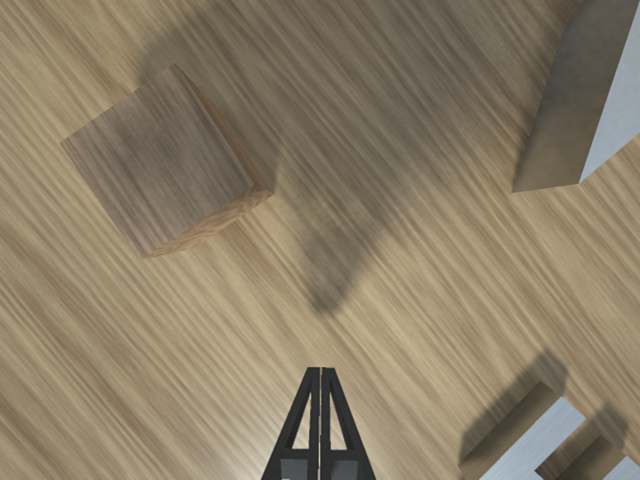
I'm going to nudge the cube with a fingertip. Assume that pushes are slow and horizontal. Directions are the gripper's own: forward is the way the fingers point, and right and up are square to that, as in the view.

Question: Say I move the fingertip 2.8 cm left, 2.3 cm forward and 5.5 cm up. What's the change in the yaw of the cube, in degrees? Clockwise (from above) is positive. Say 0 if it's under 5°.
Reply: -29

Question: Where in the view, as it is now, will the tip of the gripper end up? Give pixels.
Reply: [219, 149]

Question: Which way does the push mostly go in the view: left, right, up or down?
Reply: up

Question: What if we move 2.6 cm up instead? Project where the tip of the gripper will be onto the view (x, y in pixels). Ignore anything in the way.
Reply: [322, 291]

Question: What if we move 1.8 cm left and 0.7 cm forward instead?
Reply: [257, 352]

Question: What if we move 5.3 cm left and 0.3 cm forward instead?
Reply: [129, 361]

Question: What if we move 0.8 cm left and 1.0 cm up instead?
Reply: [289, 343]
